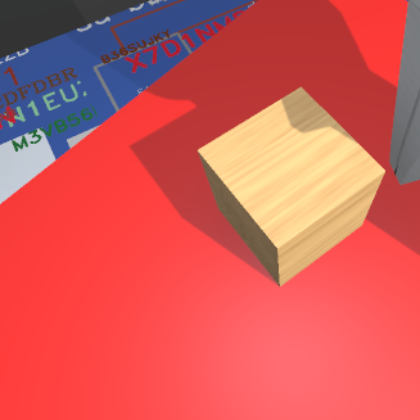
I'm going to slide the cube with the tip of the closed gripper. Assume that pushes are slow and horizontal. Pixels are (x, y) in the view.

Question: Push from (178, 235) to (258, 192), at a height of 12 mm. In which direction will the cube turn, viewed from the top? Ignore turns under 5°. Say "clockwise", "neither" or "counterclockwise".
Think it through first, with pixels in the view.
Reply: In the view, it goes mostly right.
The center of mass is at (289, 192). Projected to the push's height, it's at (289, 207).
The push's line passes above the center of mass.
Pushing right, above the center of mass, turns it clockwise.
Answer: clockwise
